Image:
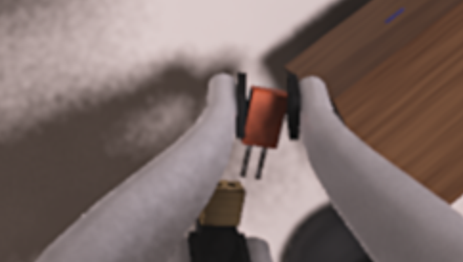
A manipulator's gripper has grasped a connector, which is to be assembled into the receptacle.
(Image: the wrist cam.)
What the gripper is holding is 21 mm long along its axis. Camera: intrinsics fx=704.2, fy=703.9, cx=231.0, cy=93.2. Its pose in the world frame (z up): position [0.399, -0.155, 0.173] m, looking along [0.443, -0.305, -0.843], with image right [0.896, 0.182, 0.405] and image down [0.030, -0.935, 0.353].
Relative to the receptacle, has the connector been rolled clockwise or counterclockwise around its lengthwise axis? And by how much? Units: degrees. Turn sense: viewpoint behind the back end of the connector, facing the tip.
Can't tell exactly from this view: probably between 18° clockwise and 23° counterclockwise. A closer look or another angle would help.
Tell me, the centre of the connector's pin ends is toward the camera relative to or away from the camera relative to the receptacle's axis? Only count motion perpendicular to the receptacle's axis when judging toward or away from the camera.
Toward
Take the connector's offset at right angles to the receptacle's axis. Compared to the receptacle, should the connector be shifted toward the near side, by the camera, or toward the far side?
Toward the far side, 2.1 mm.
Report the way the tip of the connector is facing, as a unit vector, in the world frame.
[-0.05, -1.00, 0.06]
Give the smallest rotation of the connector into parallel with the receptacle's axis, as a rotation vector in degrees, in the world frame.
[1, 0, 3]
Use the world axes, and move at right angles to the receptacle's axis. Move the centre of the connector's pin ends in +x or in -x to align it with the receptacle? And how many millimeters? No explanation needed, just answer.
-x, 3.7 mm
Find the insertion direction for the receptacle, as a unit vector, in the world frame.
[0.00, -1.00, 0.05]
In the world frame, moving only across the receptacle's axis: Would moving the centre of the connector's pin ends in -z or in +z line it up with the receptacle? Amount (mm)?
-z, 4.4 mm
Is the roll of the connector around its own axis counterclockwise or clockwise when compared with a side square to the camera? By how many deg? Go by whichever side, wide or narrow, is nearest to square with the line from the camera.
Can't tell exactly from this view: somewhere between 3° clockwise and 38° counterclockwise. I'd look again from closer, or from another side.
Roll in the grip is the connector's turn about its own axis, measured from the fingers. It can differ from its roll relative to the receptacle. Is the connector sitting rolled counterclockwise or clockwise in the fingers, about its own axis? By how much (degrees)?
Unclear from this view: somewhere between 1° clockwise and 40° counterclockwise. I'd look again from closer, or from another side.
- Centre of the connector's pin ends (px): (250, 177)
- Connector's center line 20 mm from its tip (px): (269, 92)
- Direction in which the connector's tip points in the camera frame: [-0.20, 0.95, 0.23]
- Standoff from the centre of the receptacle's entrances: 3.6 mm
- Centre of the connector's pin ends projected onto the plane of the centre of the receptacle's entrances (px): (247, 192)
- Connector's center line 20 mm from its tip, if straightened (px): (265, 92)
